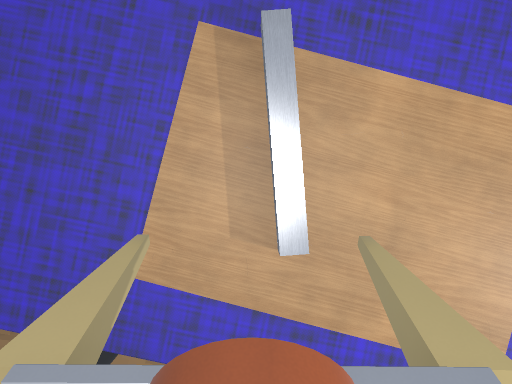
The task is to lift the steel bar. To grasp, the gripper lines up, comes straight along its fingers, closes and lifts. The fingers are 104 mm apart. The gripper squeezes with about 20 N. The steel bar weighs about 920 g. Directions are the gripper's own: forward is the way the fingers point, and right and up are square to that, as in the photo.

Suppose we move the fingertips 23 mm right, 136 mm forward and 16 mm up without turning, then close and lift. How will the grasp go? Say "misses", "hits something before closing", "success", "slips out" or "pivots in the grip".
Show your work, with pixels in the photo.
Open fingertips: (220, 133) and (341, 134)
Their height above the table: 12 mm
Way in: clear.
The fingers overlap it by 15 mm from their tips.
Width at the pads: 25 mm
Once gripped, the pads press on it about 5° from head-on.
Weight: about 920 g
Center of mass: (284, 135)
The pads can hold that.
Answer: success

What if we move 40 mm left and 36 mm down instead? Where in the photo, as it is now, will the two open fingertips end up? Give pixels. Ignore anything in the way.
(84, 293) and (274, 294)

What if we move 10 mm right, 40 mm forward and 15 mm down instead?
(186, 222) and (351, 224)
